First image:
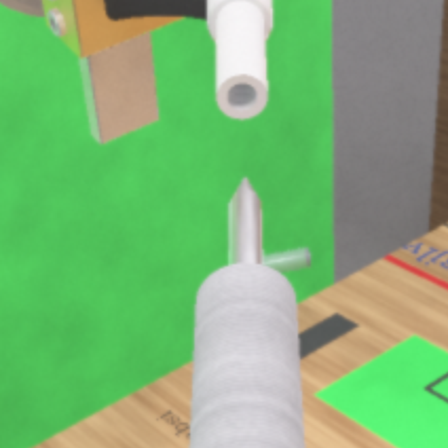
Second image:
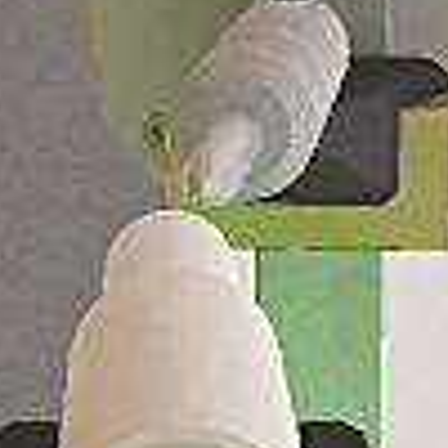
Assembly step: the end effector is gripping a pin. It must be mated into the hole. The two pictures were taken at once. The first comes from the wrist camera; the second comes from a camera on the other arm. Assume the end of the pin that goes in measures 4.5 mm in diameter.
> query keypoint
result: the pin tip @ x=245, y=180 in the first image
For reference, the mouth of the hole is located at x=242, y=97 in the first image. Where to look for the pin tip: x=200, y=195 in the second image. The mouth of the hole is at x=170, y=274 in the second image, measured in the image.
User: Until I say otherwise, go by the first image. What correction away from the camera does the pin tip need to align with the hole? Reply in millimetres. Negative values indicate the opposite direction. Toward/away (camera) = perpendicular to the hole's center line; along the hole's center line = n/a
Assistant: 2.4
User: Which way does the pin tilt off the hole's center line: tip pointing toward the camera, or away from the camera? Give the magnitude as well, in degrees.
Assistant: 9° away
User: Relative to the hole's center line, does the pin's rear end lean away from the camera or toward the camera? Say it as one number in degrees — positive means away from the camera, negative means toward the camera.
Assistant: -9
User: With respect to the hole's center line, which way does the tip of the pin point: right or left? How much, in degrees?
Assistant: 1° right
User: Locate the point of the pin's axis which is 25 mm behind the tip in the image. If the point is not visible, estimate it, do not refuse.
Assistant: x=245, y=285
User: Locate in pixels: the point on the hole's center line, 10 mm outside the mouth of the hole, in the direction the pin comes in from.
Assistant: x=243, y=137
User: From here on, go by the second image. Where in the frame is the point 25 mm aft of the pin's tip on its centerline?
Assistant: x=237, y=135
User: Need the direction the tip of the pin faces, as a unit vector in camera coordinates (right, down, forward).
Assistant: [-0.13, 0.29, -0.95]
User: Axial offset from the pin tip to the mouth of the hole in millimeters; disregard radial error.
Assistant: 22.8 mm
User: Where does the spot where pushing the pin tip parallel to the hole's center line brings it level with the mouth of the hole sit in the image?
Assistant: x=209, y=272
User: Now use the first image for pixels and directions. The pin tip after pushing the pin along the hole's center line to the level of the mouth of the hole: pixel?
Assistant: x=242, y=83
